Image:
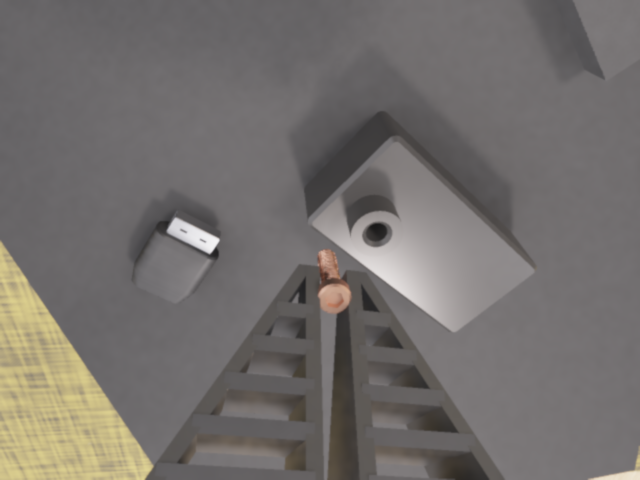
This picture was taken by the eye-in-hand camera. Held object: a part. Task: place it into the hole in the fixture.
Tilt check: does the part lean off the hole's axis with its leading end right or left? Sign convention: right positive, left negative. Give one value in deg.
-2

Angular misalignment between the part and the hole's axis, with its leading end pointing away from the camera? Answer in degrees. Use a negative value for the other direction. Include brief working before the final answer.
If it were straight, the part would be seen about 34° from end-on
It's seen about 25° from end-on
Its tail end leans 34 - 25 = 9° towards the camera, so its leading end points away from the camera
So: 9

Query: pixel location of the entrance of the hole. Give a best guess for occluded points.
(377, 234)

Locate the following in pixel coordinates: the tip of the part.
(326, 257)

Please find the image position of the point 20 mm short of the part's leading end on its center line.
(333, 293)

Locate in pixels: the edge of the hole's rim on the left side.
(366, 237)

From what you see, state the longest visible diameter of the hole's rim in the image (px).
22 px

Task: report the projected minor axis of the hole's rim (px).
18 px

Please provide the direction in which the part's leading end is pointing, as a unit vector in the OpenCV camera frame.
[-0.06, -0.41, 0.91]

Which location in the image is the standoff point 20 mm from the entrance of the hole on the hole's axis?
(391, 276)

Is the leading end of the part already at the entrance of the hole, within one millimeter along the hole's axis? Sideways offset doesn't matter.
No

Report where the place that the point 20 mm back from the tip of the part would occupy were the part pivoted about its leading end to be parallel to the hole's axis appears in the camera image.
(333, 304)

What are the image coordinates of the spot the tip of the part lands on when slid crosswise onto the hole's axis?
(382, 249)

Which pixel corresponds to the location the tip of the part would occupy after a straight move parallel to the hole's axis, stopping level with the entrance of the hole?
(323, 241)
